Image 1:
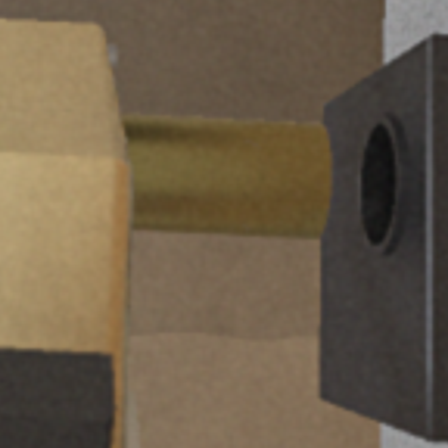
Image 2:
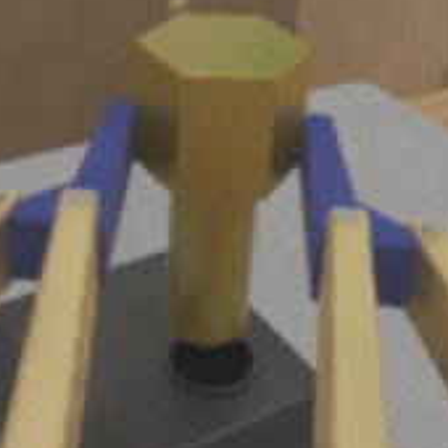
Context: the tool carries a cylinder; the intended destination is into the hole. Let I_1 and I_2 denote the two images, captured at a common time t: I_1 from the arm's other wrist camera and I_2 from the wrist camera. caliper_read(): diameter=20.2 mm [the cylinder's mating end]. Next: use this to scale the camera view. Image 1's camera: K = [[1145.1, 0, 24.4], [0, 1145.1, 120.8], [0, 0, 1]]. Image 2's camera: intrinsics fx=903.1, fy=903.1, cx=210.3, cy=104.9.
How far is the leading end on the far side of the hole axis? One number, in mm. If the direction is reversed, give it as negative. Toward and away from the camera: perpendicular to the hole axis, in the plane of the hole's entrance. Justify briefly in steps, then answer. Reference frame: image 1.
Image 1: leading end at (317, 181), hole at (377, 184)
Image 2: leading end at (205, 316), hole at (211, 357)
Let g be the gap along the axis, d the offset away from image 1's camera, and s the offset downward in image 1
s ≈ 0.0 mm
In image 1 it looks 9.9 mm out along the axis: 0.96 g + 0.28 d = 9.9
In image 2 it looks -2.2 mm across the axis (right is positive): -0.49 d - 0.87 s = -2.2
Solving: g = 9.0 mm, d = 4.5 mm
=> 4.5
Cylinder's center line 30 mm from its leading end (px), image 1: (142, 172)
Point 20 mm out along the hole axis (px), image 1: (258, 178)
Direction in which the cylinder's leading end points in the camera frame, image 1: [1.00, 0.05, -0.02]
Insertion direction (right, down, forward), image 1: [1.00, 0.05, -0.02]
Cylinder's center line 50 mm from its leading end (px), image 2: (218, 136)
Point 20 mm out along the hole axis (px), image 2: (216, 291)
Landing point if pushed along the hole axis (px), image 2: (203, 345)
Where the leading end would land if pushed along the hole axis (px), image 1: (369, 184)

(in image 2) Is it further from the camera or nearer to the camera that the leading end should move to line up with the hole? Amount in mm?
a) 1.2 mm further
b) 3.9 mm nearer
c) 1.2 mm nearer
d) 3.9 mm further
b
